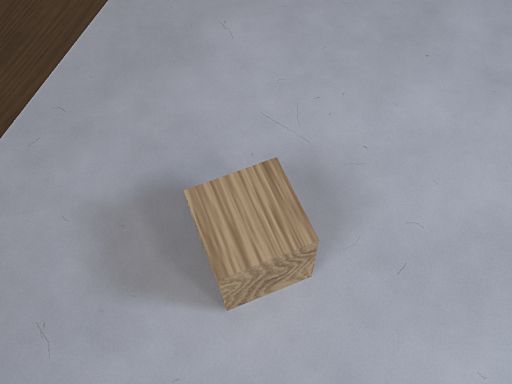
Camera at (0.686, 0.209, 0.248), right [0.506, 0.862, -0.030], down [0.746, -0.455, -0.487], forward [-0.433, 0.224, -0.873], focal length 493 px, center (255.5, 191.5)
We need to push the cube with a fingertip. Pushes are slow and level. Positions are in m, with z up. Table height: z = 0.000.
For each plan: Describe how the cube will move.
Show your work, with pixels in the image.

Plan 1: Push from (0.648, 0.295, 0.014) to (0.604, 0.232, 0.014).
Center of mass: (251, 235)
Path: (382, 286) to (226, 276)
Looking along the push, its line passes 0.018 m left of the center of mass.
Pushing on the left turns it clockwise.
Answer: It slides, and turns clockwise by about 15° (seen from above).
